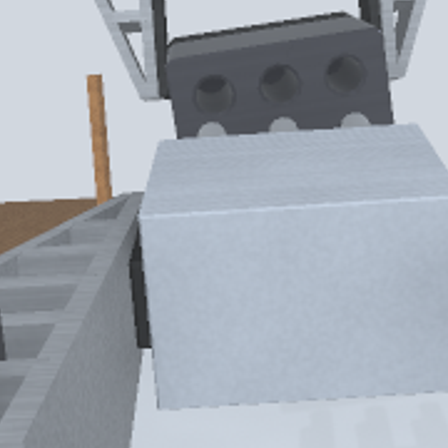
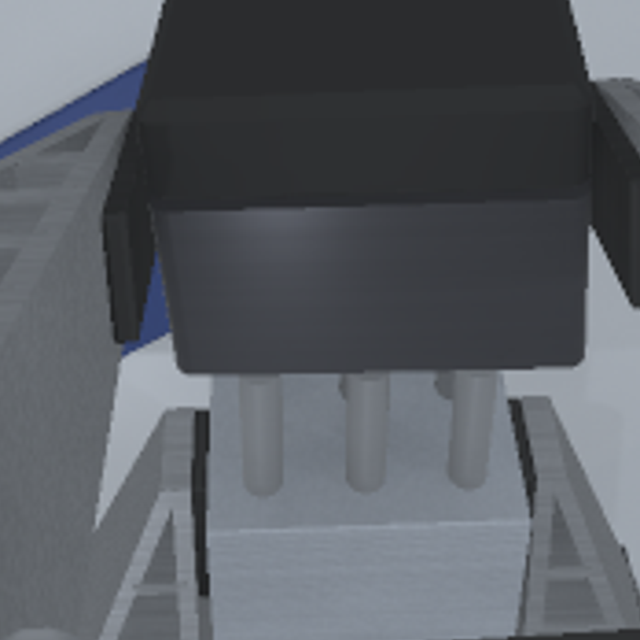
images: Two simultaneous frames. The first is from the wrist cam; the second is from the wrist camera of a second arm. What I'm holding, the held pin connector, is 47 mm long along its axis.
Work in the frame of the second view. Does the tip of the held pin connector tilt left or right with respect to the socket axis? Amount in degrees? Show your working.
Tip at [365, 319]
30 mm back along its center line: [360, 482]
If it were straight, that would be at [378, 498]
The difference has a component of 17.5 px left
At about 8.01 px/mm, that's 17.5 / 8.01 = 2.2 mm
Its rear end leans asin(2.2 / 30) = 4° that way, so its tip points right
Answer: right, 4°
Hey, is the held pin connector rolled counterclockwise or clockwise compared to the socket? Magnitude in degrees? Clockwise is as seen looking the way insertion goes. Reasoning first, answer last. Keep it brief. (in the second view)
Across its tip, its midline runs from [245, 323] to [485, 315]
Matched to the socket, that would run from [245, 315] to [486, 322]
So it's rolled about 4° clockwise
Answer: clockwise, 4°
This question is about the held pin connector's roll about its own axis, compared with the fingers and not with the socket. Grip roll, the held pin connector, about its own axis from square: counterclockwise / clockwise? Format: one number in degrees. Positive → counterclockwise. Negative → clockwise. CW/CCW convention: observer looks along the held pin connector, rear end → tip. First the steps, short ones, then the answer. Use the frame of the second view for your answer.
Across its tip, its midline runs from [245, 323] to [485, 315]
Square in the fingers, that would run from [245, 323] to [485, 315]
So it's rolled about 0°
Answer: 0
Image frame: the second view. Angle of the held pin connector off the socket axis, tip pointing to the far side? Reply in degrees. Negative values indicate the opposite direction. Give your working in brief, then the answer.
Tip at [365, 319]
30 mm back along its center line: [360, 482]
If it were straight, that would be at [378, 498]
The difference has a component of 16.2 px to the far side
At about 6.97 px/mm, that's 16.2 / 6.97 = 2.3 mm
Its rear end leans asin(2.3 / 30) = 4° that way, so its tip points to the near side
Answer: -4
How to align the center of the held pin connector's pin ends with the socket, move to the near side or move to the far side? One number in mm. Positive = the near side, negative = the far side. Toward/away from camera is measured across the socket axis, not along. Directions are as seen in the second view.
5.3
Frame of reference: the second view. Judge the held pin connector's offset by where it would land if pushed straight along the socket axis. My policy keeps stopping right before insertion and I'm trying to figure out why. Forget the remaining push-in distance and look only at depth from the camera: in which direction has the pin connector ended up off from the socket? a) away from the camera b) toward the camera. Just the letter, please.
a
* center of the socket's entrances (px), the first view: [284, 117]
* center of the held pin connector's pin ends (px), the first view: [285, 165]
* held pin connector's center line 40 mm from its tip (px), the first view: [302, 278]
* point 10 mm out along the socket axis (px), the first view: [291, 130]
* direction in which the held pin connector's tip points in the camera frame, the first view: [-0.01, -0.21, 0.98]
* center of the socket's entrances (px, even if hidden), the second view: [378, 271]
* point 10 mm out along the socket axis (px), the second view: [382, 340]
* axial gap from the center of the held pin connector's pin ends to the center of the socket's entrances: 12.1 mm
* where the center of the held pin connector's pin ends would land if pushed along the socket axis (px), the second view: [359, 237]
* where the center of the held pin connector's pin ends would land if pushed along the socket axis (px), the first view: [277, 147]
